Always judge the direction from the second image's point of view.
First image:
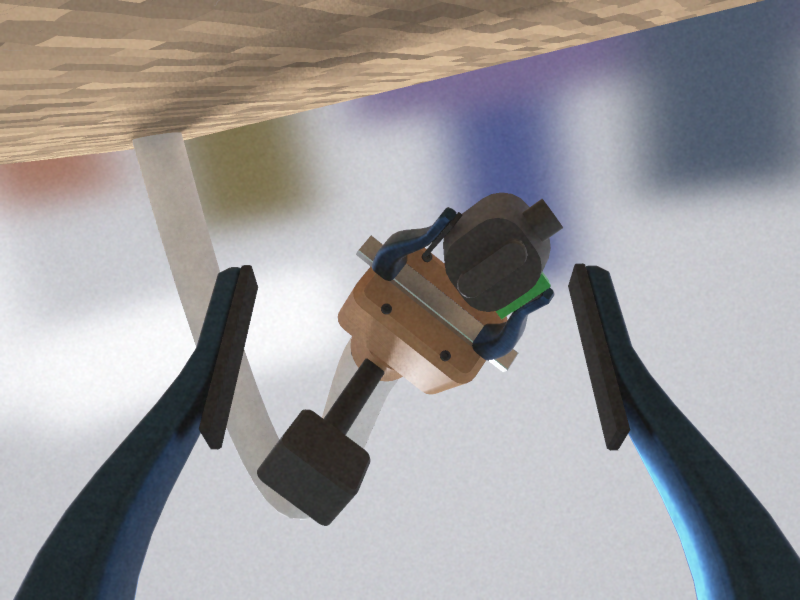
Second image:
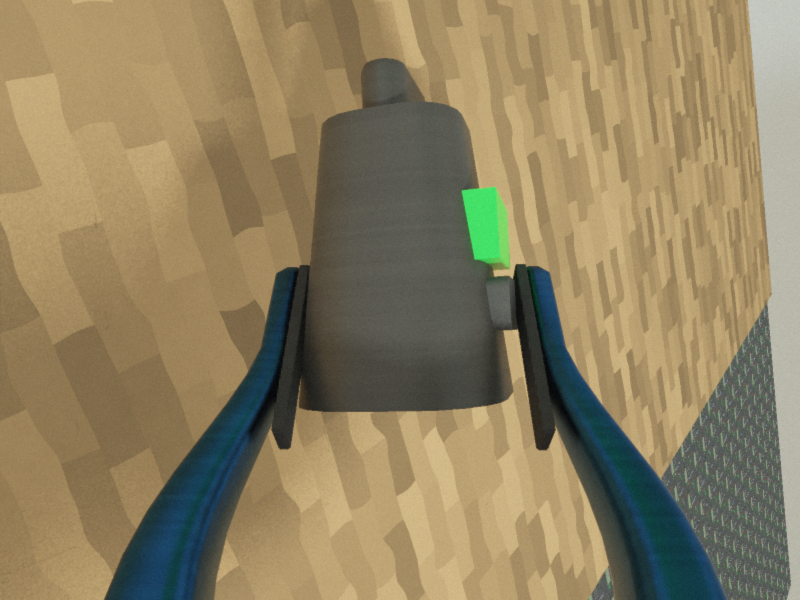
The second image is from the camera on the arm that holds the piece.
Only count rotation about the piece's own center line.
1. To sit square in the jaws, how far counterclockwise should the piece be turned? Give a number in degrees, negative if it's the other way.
-15
